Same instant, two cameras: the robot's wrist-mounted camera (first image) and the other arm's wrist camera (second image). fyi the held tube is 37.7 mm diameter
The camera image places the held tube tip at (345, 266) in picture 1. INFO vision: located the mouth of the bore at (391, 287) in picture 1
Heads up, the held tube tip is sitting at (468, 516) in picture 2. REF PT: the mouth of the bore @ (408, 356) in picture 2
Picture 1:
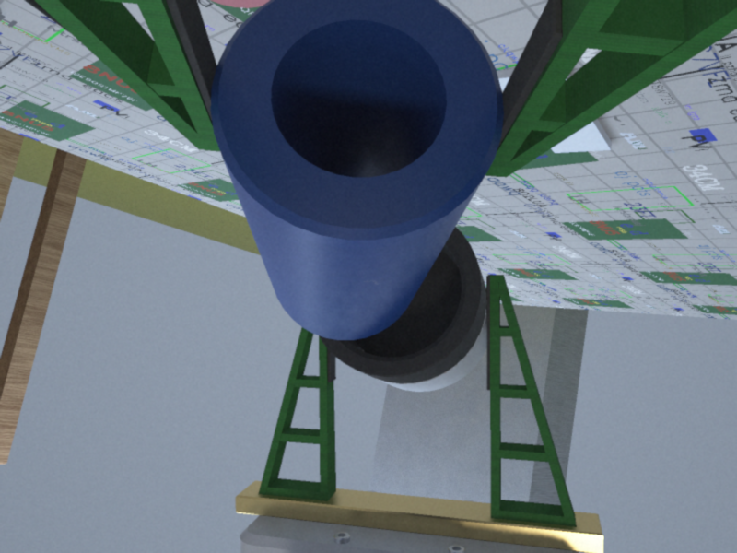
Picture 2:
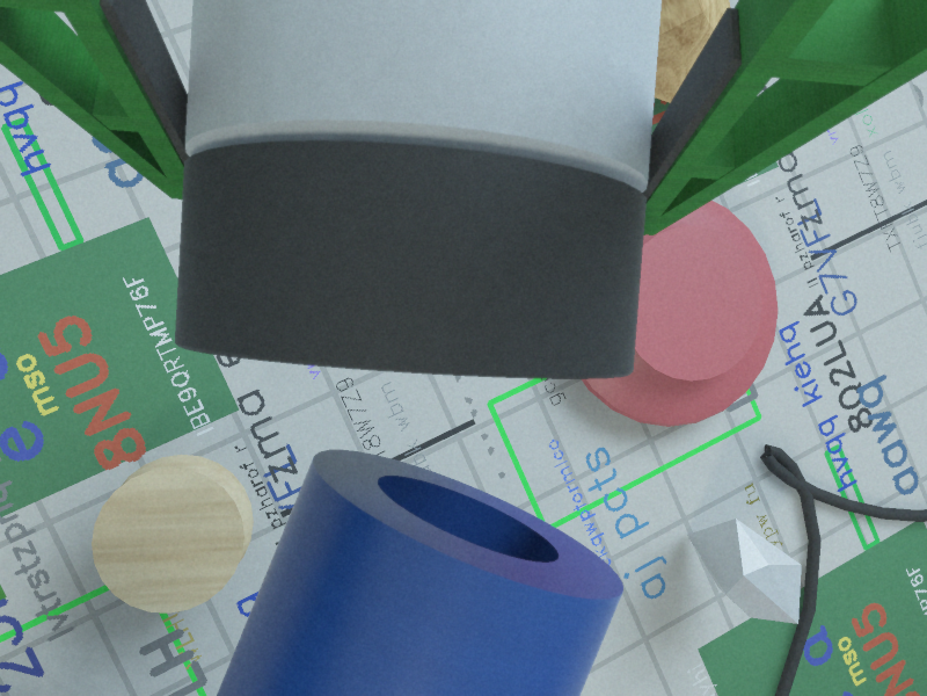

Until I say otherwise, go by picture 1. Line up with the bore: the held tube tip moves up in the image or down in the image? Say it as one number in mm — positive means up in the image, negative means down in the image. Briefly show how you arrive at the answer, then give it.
Tip at (345, 266), bore at (391, 287)
Gap along the axis ≈ 17.8 mm
Pushed straight in, it lands at (363, 284)
Its miss has a component of 4.9 px up in the image
Scale that way ≈ 3.46 px/mm
Offset = 4.9 / 3.46 = 1.4 mm
So: -1.4

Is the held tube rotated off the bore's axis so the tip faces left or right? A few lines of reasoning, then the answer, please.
Tip at (345, 266)
50 mm back along its center line: (351, 191)
If it were straight, that would be at (263, 189)
The difference has a component of 84.0 px right
At about 5.33 px/mm, that's 84.0 / 5.33 = 15.8 mm
Its tail end leans asin(15.8 / 50) = 18° that way, so its tip points left
So: left

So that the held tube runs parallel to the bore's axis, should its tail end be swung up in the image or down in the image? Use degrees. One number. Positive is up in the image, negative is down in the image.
1
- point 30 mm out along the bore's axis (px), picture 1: (362, 255)
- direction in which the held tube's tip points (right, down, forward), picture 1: [-0.06, 0.25, 0.97]
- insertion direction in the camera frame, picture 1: [0.26, 0.26, 0.93]
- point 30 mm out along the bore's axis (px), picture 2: (391, 620)
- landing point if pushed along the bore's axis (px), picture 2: (478, 360)

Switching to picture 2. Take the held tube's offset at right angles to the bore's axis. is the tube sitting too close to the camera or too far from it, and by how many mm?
too far from the camera, 1.2 mm

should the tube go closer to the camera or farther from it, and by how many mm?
closer to the camera, 1.2 mm
